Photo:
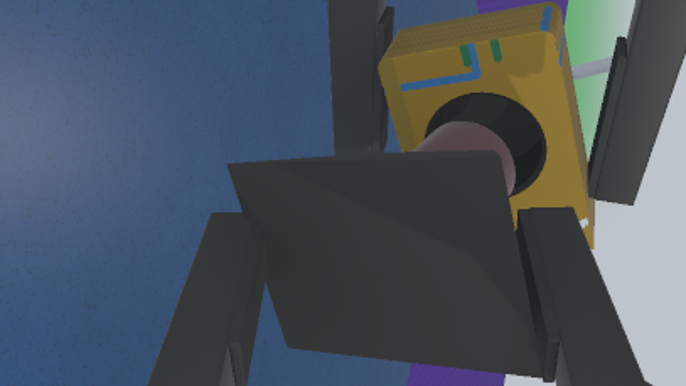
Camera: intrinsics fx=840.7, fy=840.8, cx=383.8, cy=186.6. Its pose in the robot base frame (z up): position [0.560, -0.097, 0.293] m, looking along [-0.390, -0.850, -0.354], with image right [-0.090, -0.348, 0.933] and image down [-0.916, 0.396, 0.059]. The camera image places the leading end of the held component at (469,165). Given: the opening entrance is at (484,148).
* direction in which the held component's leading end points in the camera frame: [0.46, -0.44, 0.77]
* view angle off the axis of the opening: 29°
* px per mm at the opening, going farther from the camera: 4.2
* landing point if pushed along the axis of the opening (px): (471,158)

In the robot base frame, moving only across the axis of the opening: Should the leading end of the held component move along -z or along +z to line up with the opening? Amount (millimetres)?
+z, 2.8 mm

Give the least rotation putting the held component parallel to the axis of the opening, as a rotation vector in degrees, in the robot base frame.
[14, 1, 4]

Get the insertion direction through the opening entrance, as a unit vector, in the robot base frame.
[0.13, -0.99, -0.11]

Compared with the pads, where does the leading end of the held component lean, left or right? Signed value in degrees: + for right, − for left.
27

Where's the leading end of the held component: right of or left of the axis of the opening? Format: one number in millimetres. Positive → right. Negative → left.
-2.0

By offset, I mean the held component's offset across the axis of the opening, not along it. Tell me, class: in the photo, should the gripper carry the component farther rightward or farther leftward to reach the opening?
It should carry it farther rightward.

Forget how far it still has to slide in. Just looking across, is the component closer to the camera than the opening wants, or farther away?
farther away

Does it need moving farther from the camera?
No.

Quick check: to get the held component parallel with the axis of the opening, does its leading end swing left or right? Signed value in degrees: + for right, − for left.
-14

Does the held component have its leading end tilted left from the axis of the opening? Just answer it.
no
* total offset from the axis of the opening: 3.7 mm
